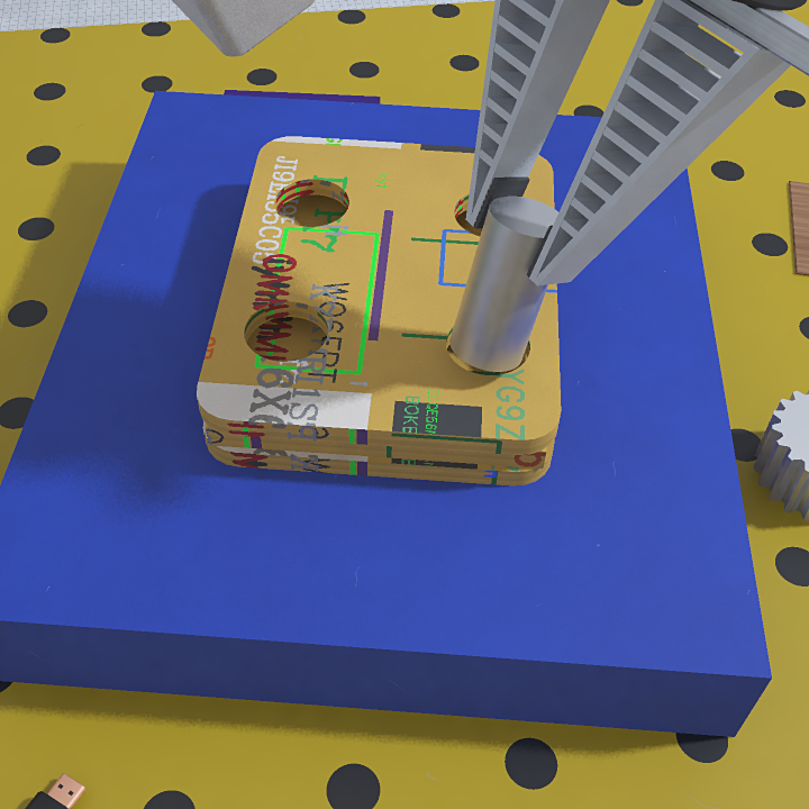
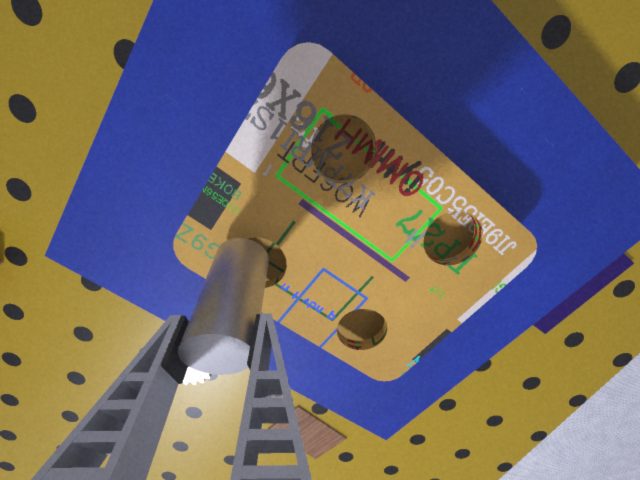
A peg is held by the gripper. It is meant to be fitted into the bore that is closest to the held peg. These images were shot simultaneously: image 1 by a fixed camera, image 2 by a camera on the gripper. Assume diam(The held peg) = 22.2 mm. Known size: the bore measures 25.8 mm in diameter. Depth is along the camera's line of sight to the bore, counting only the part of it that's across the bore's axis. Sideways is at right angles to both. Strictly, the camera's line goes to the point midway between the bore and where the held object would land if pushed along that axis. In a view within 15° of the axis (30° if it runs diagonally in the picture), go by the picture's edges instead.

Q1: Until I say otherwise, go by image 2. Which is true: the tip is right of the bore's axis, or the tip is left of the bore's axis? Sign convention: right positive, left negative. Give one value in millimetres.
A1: -7.1
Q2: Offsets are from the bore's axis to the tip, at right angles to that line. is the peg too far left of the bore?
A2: yes
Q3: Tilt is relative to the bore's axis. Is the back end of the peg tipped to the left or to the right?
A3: right
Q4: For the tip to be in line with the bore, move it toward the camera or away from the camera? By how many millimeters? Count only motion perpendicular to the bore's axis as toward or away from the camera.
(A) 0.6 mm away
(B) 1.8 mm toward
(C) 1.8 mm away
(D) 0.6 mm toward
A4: C
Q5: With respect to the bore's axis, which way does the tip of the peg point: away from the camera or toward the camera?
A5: Toward
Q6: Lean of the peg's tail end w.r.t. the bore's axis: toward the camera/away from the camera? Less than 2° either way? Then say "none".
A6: Away
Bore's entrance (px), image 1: [488, 344]
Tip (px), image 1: [486, 348]
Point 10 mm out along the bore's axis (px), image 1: [490, 320]
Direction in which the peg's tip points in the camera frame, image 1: [-0.21, 0.77, 0.60]
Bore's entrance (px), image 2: [258, 263]
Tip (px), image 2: [242, 258]
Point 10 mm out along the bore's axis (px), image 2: [253, 274]
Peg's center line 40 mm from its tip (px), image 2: [221, 341]
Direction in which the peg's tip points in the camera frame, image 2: [-0.06, -0.60, 0.80]
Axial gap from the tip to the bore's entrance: 5.5 mm
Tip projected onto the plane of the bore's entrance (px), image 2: [246, 253]
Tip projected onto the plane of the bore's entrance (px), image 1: [484, 361]
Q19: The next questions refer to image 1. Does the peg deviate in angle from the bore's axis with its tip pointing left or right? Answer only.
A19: Left
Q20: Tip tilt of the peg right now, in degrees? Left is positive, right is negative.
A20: +9°
